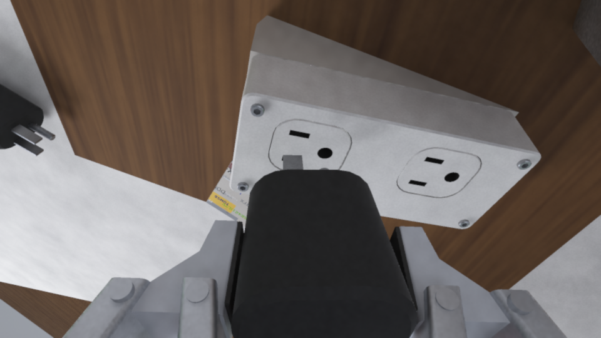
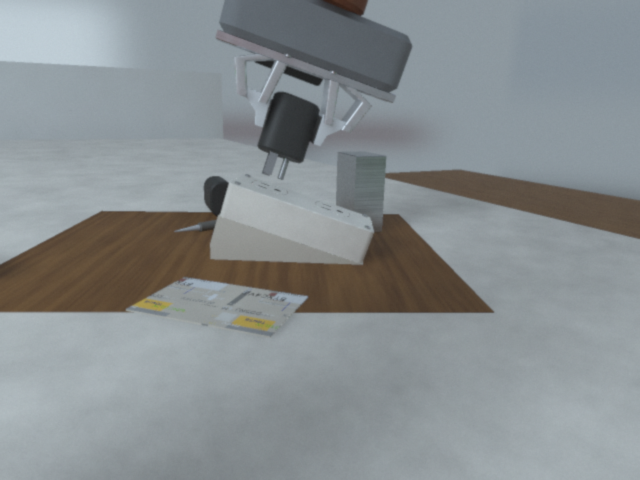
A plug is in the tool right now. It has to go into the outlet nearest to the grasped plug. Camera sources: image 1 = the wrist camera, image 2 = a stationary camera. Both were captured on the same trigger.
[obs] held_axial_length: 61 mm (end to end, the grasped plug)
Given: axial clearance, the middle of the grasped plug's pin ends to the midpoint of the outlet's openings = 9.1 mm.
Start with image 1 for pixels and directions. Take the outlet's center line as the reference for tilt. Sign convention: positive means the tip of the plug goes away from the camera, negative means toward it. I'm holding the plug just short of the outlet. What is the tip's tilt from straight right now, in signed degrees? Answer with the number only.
14
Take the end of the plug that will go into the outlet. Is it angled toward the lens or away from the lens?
Away from the lens
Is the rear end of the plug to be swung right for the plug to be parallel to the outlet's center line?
No
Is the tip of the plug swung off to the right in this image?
No.
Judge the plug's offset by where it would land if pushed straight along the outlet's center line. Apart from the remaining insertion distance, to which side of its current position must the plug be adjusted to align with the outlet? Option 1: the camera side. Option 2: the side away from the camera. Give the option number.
1
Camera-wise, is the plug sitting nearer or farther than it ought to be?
farther
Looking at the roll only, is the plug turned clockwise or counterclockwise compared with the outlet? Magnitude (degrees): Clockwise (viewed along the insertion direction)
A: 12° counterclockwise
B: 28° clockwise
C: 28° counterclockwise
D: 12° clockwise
A
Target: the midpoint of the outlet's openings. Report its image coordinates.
(309, 150)
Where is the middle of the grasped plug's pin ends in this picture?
(306, 172)
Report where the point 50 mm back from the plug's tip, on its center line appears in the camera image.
(320, 291)
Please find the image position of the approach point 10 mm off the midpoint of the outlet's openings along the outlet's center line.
(309, 170)
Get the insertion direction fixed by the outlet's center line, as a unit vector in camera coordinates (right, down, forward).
[0.02, -0.72, 0.69]
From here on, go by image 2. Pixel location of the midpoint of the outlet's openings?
(270, 187)
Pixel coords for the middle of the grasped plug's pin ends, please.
(272, 176)
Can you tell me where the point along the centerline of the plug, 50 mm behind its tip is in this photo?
(293, 113)
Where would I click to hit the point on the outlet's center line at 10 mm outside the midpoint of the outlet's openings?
(273, 175)
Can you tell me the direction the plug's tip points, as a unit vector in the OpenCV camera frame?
[-0.31, 0.95, 0.01]
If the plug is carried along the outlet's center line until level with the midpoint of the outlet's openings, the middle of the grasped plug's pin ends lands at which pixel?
(269, 188)
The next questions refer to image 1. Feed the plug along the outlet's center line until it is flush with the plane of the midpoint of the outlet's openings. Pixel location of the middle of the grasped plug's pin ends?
(306, 154)
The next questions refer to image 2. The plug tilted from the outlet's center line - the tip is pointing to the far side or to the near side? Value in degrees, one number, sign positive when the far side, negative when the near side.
-15
